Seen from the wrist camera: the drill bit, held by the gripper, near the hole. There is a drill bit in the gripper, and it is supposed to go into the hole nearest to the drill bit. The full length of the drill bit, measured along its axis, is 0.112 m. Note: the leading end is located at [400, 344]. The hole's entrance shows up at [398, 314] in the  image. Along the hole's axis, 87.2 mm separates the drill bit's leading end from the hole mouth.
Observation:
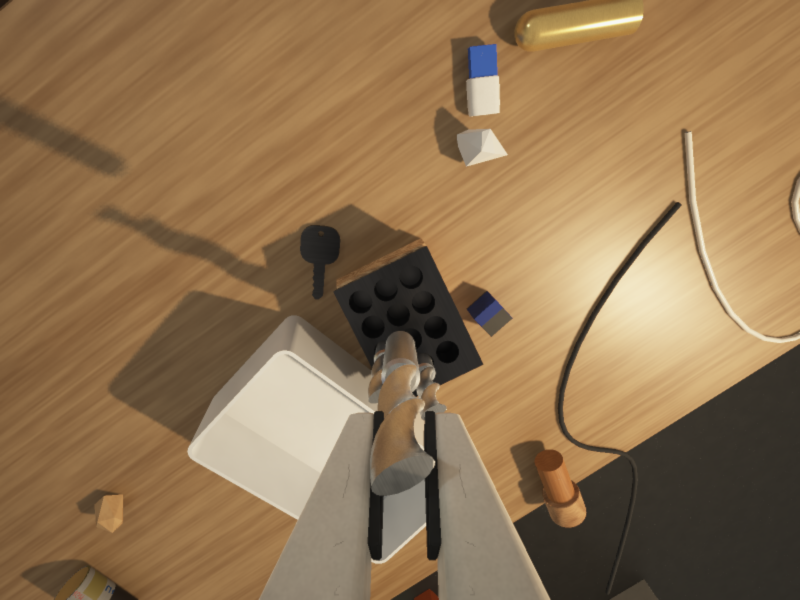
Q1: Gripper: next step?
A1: It's lined up and straight, so guide it straight in.
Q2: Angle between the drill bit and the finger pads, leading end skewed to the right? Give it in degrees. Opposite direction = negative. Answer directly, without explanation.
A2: -1
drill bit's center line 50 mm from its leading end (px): [400, 377]
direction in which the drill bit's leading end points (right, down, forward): [-0.01, -0.10, 0.99]
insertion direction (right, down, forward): [-0.02, -0.10, 0.99]
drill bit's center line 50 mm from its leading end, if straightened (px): [401, 378]
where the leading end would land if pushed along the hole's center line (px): [398, 314]
